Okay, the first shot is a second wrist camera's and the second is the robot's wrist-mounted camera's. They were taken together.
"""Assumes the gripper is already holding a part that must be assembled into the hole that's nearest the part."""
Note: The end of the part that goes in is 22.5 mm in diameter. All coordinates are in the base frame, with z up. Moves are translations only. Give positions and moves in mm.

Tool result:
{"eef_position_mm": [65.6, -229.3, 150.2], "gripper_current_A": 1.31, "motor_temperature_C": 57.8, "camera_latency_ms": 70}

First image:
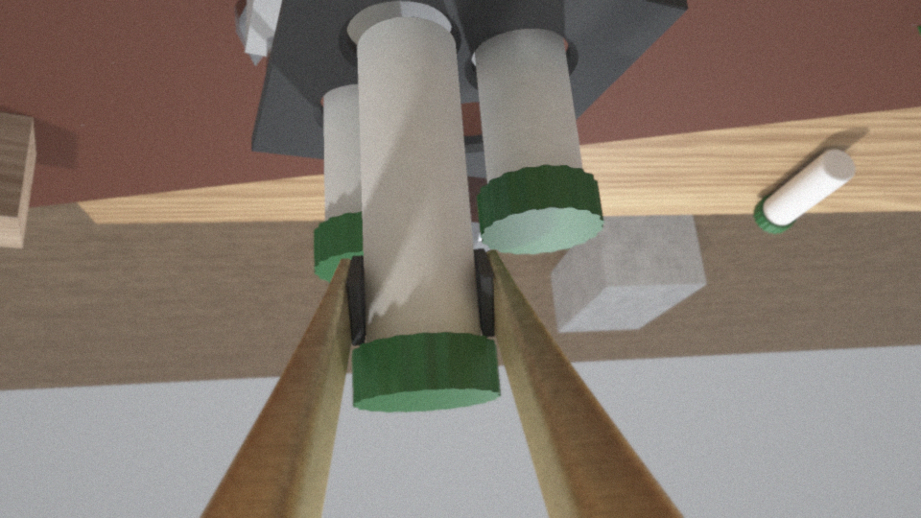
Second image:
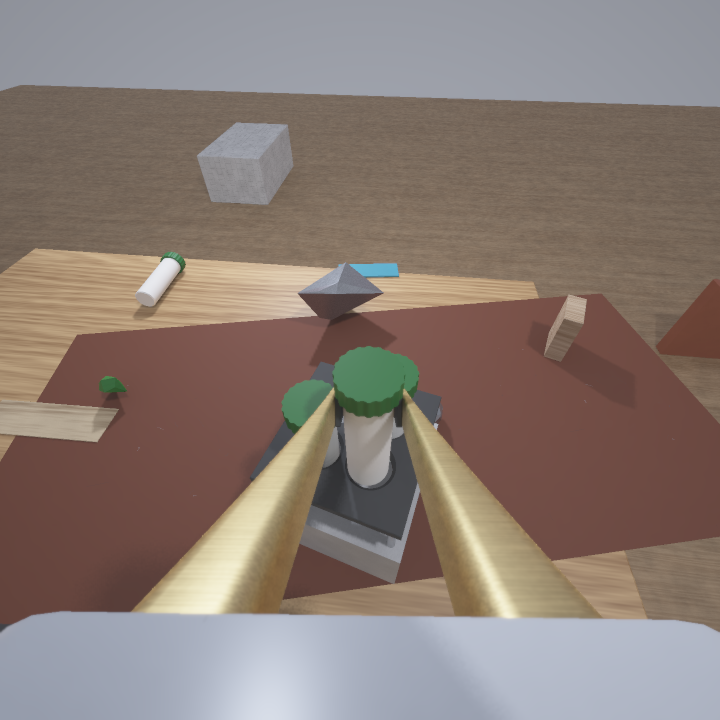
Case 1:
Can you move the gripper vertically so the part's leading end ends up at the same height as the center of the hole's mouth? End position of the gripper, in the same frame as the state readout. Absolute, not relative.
[65.6, -229.3, 148.2]
